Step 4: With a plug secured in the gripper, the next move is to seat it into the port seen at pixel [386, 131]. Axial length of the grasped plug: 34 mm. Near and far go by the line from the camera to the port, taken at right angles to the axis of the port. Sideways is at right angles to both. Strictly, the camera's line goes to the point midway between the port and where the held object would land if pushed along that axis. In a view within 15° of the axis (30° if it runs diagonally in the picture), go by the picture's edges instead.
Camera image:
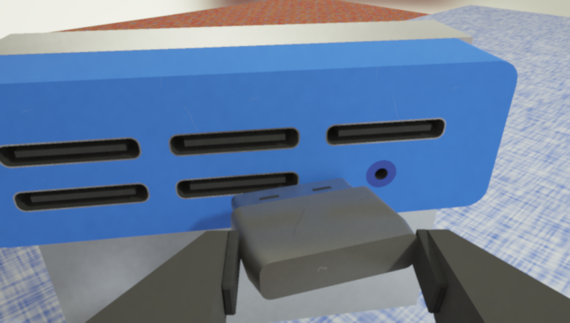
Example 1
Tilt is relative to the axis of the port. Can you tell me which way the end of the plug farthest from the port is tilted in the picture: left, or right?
Right
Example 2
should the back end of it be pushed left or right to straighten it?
left
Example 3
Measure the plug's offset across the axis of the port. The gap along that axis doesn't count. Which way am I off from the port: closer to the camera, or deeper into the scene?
Deeper into the scene.
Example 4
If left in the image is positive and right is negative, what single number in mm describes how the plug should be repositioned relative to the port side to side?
-30.5 mm
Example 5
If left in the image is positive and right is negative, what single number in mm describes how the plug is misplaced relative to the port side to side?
+30.5 mm
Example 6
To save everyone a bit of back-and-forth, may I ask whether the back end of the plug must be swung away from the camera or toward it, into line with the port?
Away
